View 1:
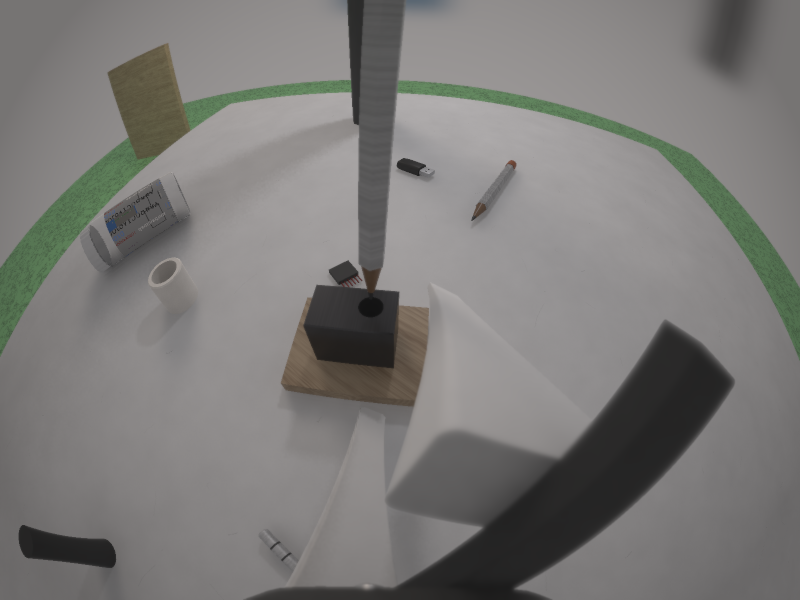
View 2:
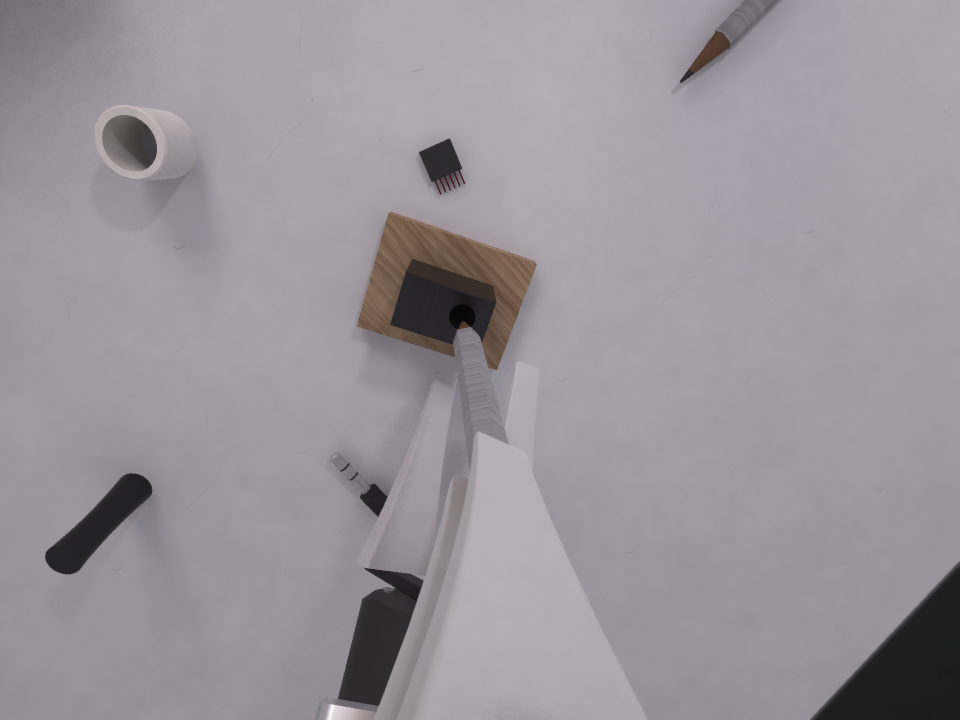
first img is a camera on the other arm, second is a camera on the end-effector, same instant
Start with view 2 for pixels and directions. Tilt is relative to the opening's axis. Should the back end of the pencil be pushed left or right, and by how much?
Left, 3.5°
